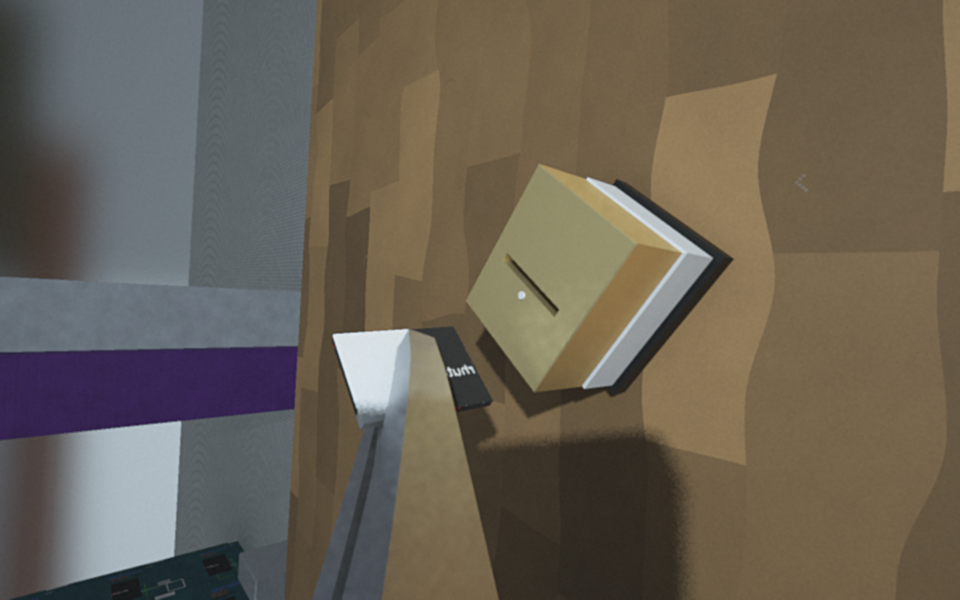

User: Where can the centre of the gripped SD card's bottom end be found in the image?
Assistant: (471, 363)

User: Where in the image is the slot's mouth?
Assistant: (529, 283)

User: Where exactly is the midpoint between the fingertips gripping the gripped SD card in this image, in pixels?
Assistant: (406, 355)

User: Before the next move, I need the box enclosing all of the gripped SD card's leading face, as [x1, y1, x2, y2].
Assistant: [451, 326, 493, 405]

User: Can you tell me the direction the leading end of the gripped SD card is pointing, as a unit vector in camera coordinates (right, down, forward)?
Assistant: [0.83, -0.03, 0.56]

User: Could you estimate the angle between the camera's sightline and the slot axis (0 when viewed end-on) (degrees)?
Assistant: 44

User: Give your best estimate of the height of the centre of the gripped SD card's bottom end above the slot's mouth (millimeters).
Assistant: 12.8

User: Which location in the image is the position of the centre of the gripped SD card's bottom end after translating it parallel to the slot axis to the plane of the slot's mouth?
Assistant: (508, 361)

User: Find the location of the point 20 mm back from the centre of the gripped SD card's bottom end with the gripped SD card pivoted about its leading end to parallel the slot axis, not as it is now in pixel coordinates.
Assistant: (402, 368)

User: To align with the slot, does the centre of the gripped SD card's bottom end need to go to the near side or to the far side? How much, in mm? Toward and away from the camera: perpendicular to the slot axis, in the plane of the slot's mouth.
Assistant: 7.6 mm to the near side

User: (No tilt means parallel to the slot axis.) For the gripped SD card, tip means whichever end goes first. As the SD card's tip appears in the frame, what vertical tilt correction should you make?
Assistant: Tip tilted down

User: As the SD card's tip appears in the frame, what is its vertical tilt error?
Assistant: Tip tilted up

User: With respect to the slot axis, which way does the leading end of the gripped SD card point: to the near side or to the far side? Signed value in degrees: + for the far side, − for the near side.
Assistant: -6

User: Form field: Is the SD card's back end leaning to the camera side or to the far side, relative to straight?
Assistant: The back end leans 6° to the far side.

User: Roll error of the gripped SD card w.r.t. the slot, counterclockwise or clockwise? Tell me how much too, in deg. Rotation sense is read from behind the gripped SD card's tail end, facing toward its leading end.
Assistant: 5° clockwise

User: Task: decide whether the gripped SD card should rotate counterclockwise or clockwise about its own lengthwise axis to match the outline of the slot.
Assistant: Counterclockwise

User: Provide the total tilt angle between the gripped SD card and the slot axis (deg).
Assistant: 7

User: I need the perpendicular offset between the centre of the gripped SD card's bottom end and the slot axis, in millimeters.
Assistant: 22.0
